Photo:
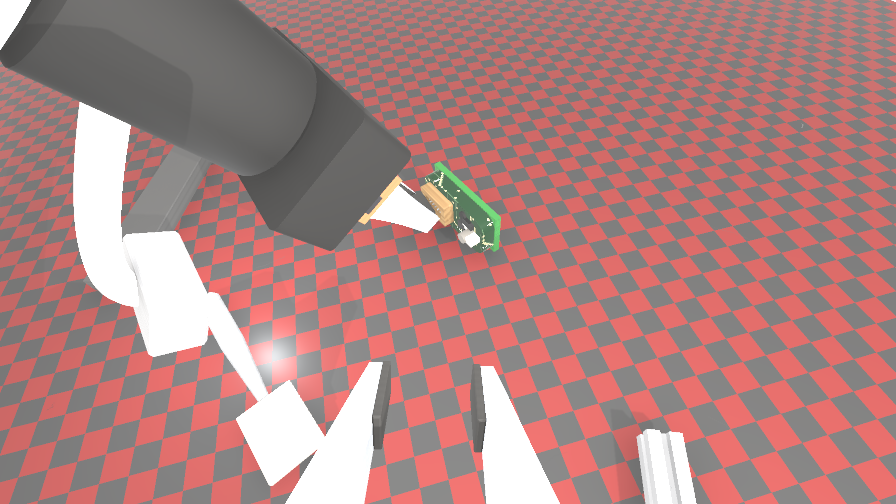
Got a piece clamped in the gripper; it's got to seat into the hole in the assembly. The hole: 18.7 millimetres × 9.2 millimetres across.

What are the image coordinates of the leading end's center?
[427, 203]

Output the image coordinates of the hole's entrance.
[432, 206]

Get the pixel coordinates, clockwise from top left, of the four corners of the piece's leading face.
[421, 190], [436, 212], [433, 217], [418, 195]

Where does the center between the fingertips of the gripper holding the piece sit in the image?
[421, 212]

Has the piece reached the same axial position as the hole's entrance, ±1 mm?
yes

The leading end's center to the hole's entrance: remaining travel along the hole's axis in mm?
0.6 mm

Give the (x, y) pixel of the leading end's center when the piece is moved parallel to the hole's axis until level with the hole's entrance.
[427, 203]

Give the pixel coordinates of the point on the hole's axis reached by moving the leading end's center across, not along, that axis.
[432, 206]

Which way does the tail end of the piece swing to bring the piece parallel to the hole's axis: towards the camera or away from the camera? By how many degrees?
away, 3.6°

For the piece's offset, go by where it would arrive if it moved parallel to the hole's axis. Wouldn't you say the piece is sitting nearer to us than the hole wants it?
No

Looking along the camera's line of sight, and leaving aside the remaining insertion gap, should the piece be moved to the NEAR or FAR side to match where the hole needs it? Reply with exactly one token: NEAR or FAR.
NEAR

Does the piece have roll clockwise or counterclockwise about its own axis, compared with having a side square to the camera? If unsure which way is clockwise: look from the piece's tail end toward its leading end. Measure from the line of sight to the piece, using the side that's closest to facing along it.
counterclockwise

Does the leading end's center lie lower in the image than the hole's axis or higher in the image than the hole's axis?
higher

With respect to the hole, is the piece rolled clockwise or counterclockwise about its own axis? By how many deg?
clockwise, 26.2°

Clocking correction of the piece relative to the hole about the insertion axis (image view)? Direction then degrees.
CCW 26.2 deg

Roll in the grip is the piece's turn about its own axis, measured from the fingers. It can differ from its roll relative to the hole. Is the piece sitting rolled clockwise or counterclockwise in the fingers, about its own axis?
clockwise
